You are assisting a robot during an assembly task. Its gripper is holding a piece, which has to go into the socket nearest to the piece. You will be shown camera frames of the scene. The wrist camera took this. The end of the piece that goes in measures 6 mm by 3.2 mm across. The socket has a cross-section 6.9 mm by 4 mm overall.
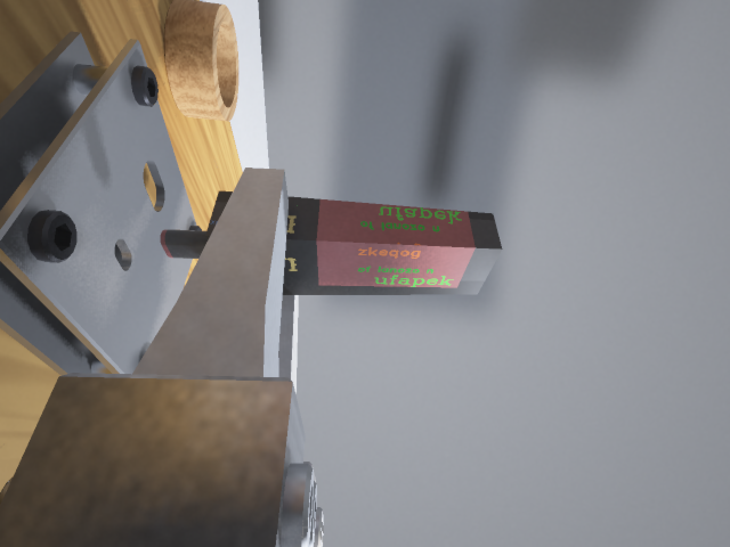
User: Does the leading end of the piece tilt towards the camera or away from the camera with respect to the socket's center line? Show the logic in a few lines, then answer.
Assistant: Leading end at (166, 243)
50 mm back along its center line: (448, 254)
If it were straight, that would be at (444, 265)
The difference has a component of 3.8 px towards the camera
At about 1.64 px/mm, that's 3.8 / 1.64 = 2.3 mm
Its rear end leans asin(2.3 / 50) = 3° that way, so its leading end points away from the camera
So: away

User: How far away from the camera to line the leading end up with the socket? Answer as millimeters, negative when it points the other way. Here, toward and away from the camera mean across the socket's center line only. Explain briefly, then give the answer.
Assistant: Leading end at (166, 243), socket at (123, 254)
Gap along the axis ≈ 7.7 mm
Pushed straight in, it lands at (120, 240)
Its miss has a component of 4.1 px towards the camera
Scale that way ≈ 2.9 px/mm
Offset = 4.1 / 2.9 = 1.4 mm
So: 1.4

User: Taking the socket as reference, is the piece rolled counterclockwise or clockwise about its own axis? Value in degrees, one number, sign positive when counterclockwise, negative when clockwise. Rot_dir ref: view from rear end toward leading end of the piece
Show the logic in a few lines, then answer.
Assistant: Across its leading end, its midline runs from (164, 250) to (169, 236)
Matched to the socket, that would run from (164, 250) to (169, 237)
So it's rolled about 1° counterclockwise
So: 1

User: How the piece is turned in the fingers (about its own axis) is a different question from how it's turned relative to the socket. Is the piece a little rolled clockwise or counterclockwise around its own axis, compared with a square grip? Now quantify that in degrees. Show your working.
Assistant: Across its leading end, its midline runs from (164, 250) to (169, 236)
Square in the fingers, that would run from (164, 250) to (169, 236)
So it's rolled about 0°
So: 0°

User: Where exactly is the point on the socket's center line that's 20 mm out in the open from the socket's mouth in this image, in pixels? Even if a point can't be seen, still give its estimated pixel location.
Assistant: (239, 263)

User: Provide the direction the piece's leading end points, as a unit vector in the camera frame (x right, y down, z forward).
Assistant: [-1.00, -0.04, -0.05]
